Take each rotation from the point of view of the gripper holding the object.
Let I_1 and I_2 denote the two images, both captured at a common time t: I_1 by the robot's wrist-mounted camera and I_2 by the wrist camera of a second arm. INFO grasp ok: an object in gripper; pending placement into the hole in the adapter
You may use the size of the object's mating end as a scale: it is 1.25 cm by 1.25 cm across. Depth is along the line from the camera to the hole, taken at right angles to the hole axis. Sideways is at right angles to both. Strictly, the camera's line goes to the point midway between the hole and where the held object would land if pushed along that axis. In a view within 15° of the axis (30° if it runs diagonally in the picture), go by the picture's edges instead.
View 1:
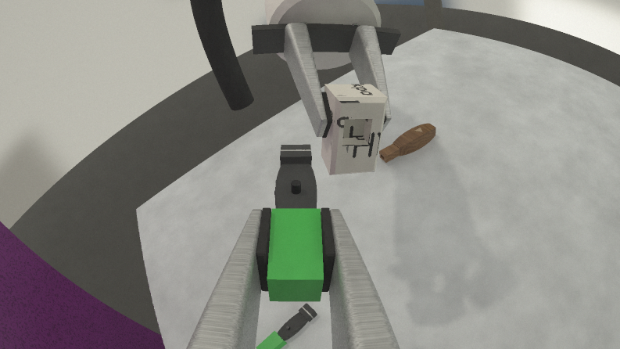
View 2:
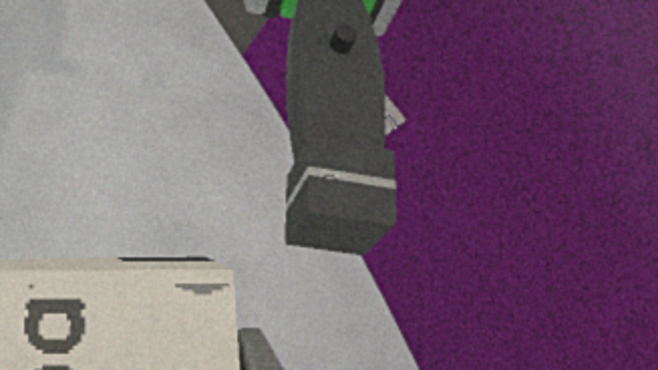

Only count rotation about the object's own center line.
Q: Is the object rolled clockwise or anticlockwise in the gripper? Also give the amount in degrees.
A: 0 degrees
